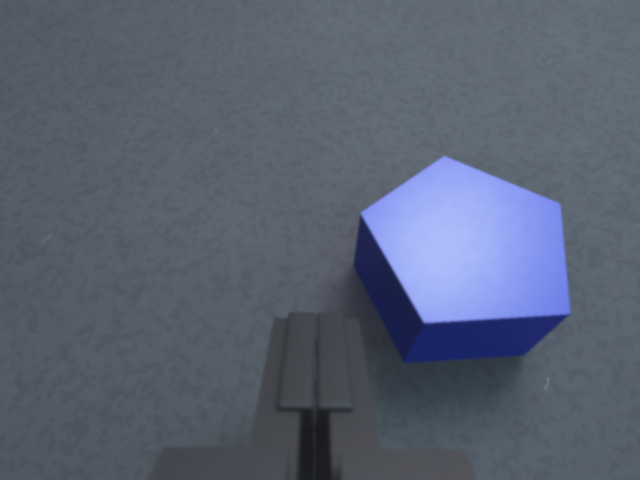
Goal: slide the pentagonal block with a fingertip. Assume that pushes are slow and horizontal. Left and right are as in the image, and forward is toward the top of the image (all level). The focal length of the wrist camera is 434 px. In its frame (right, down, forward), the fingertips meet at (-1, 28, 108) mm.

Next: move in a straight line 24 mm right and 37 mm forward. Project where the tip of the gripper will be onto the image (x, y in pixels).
(396, 232)

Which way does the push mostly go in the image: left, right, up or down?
up

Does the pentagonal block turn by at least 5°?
Yes

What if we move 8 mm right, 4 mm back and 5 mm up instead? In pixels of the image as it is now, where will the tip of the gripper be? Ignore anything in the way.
(348, 357)

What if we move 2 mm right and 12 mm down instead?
(322, 366)
